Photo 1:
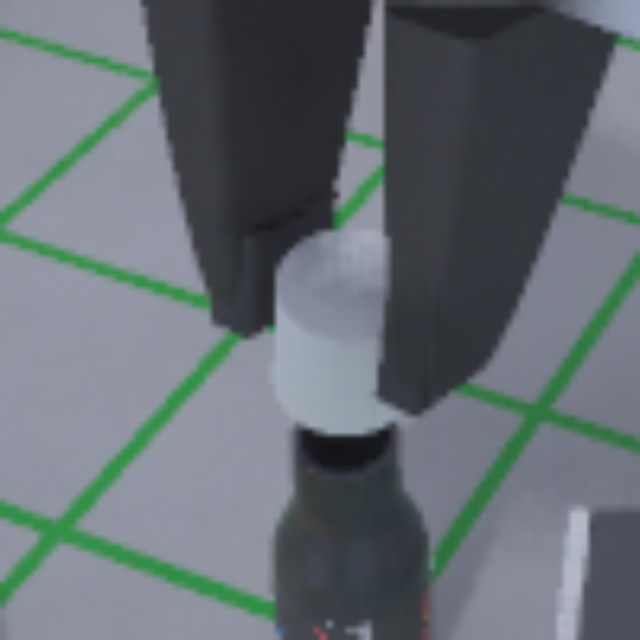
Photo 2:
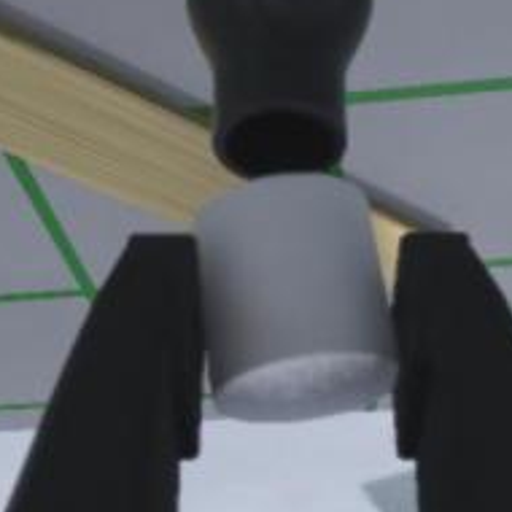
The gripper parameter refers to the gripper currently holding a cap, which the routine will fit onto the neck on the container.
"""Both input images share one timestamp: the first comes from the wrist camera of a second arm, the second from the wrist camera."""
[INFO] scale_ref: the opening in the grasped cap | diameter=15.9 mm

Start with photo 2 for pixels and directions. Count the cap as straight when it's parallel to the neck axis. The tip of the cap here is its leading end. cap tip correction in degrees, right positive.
9
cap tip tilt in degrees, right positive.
-9
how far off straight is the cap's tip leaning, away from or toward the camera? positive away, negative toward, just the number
-5°
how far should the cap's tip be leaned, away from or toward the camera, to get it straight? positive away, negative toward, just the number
+5°
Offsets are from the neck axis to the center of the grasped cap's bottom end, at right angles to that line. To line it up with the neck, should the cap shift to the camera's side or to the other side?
the other side
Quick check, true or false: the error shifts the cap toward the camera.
True
